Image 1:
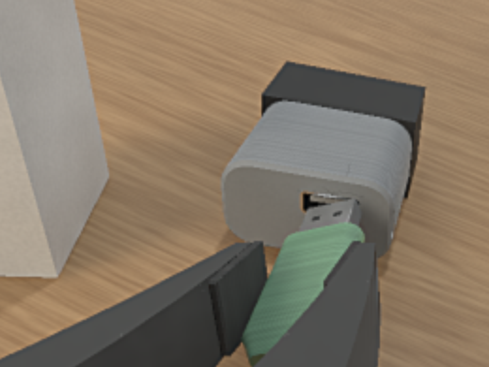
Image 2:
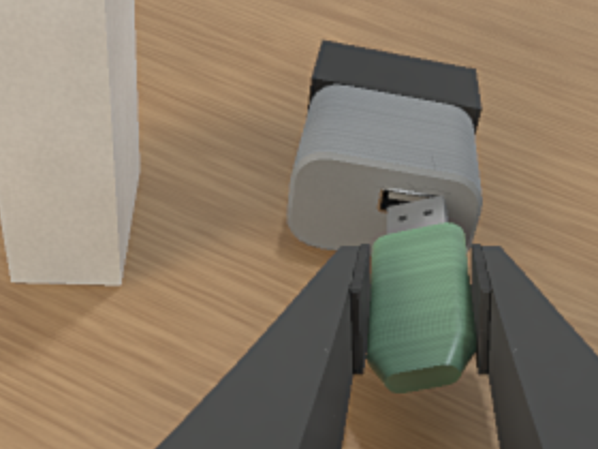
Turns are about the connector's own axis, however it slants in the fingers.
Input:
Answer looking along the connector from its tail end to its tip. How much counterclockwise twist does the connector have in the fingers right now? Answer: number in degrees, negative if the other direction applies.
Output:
13

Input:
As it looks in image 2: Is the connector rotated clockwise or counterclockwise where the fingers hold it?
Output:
Counterclockwise

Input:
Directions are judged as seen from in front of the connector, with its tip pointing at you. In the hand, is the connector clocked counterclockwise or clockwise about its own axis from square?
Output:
Clockwise

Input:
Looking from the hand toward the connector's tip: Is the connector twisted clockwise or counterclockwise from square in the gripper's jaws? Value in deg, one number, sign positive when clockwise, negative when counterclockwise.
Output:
-13
